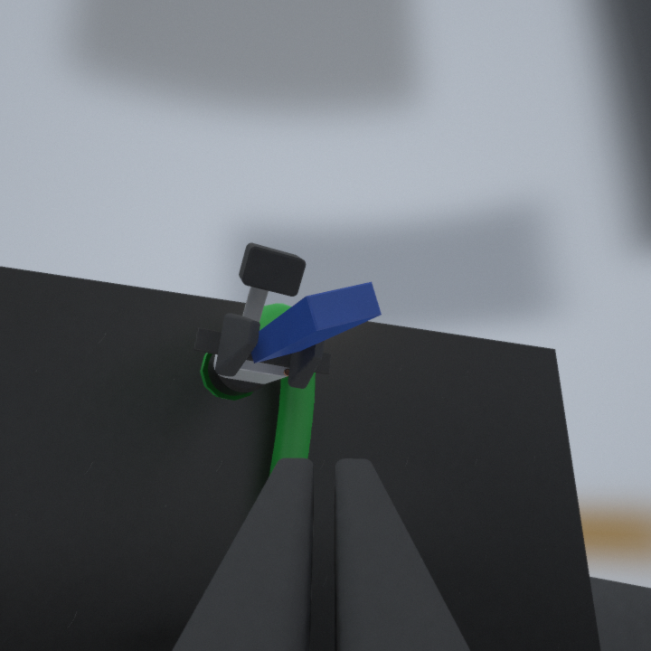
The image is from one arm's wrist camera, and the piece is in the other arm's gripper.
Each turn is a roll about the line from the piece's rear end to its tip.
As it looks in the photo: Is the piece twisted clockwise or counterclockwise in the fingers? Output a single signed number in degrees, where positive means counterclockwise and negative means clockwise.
25
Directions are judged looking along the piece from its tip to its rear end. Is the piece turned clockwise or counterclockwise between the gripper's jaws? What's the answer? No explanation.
Counterclockwise
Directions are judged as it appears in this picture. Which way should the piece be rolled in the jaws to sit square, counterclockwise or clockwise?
Clockwise
